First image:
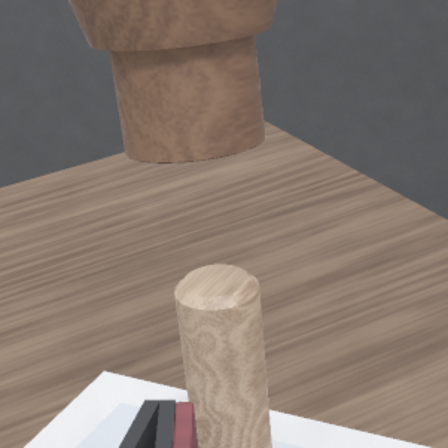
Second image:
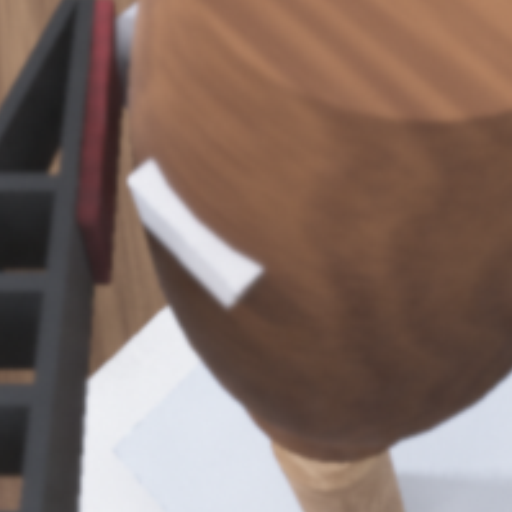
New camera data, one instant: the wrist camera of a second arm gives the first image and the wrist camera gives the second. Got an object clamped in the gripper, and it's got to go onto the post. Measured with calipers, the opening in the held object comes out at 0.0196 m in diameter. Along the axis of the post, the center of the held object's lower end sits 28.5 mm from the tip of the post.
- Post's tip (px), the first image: (215, 280)
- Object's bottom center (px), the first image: (195, 145)
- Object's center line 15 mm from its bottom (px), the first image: (185, 69)
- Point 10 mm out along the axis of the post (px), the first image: (211, 237)
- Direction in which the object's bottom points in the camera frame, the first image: [0.09, 0.90, 0.43]
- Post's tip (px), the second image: (324, 425)
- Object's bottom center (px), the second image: (332, 357)
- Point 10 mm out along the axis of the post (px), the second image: (316, 404)
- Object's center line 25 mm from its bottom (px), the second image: (345, 286)
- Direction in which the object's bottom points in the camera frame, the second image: [0.00, 0.58, 0.81]
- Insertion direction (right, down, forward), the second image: [0.17, 0.59, 0.79]
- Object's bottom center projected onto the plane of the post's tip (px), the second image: (353, 423)
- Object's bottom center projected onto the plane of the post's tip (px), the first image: (209, 270)

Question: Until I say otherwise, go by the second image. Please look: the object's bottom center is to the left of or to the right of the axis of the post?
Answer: Right

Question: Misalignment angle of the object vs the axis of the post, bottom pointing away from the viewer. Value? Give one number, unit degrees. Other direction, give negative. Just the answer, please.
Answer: 4

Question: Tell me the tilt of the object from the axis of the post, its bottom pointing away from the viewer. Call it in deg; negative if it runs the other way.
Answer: 4

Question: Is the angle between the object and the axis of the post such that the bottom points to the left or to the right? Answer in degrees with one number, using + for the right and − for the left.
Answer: -9

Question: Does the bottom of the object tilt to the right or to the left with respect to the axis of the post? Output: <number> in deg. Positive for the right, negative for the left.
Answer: -9

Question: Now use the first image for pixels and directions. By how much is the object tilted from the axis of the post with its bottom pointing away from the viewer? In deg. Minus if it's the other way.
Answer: -10

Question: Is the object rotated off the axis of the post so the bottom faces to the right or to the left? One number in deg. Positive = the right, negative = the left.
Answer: 1

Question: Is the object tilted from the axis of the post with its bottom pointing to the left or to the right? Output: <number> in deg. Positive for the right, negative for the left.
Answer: 1
